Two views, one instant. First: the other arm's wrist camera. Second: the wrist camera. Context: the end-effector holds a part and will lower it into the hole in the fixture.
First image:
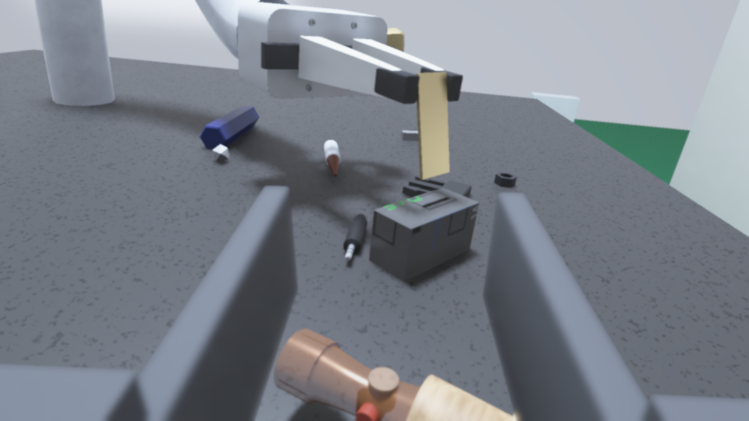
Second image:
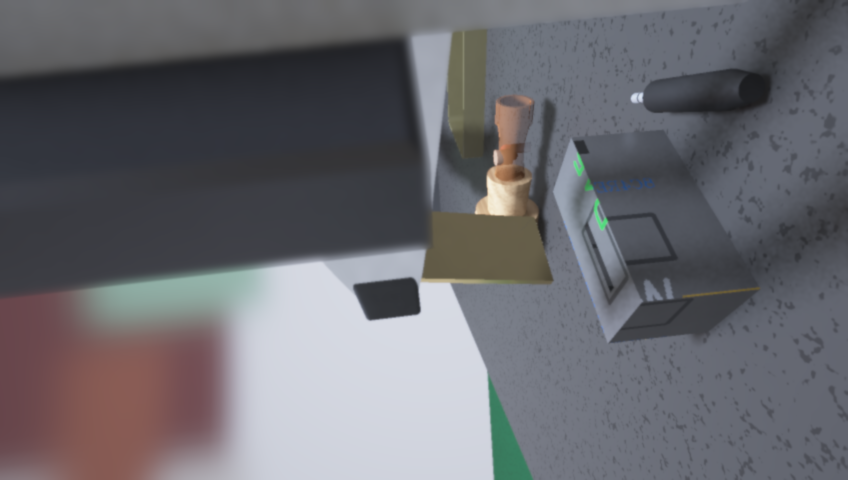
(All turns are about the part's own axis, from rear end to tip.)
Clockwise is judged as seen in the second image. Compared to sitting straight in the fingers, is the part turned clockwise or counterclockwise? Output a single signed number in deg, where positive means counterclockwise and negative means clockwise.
6
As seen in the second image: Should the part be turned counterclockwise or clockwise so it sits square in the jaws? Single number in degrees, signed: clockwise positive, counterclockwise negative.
6
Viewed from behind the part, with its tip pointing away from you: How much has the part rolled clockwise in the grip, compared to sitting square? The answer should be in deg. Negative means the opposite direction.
-6
